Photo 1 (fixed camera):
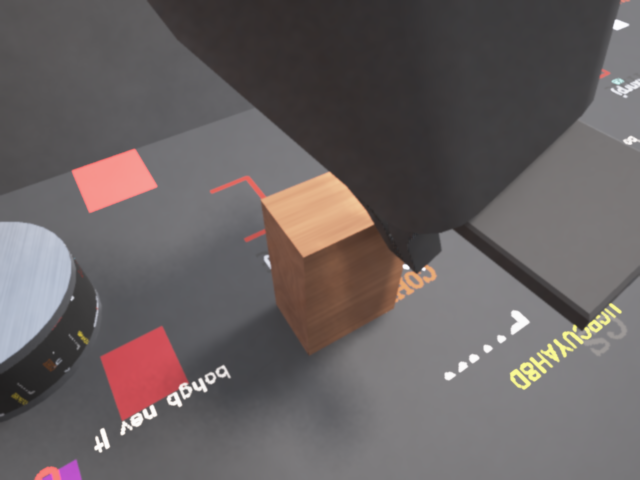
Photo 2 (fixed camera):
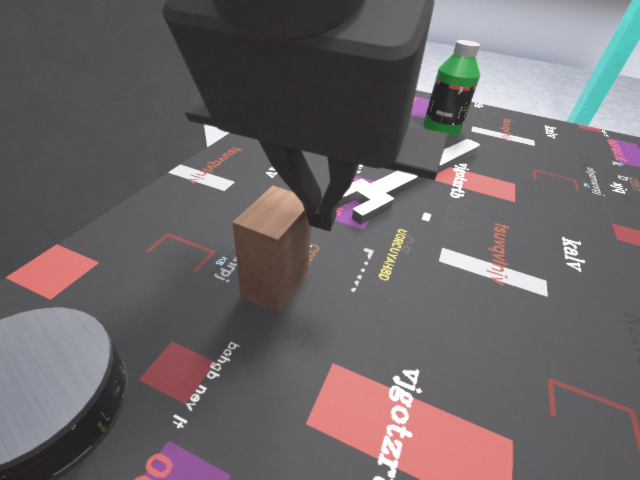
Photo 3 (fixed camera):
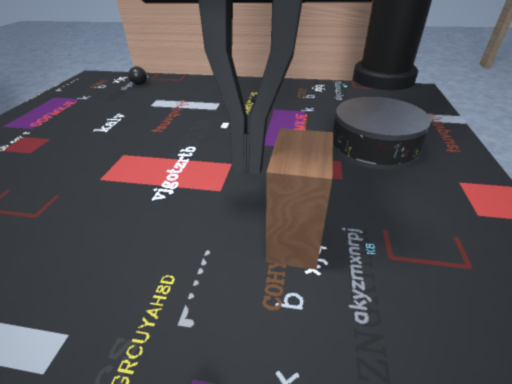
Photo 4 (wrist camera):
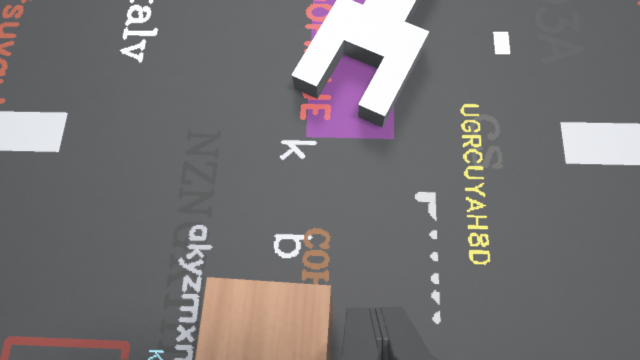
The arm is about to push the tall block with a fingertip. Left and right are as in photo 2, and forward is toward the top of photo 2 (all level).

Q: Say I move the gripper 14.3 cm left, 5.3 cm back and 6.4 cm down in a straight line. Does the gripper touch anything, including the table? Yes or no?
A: Yes
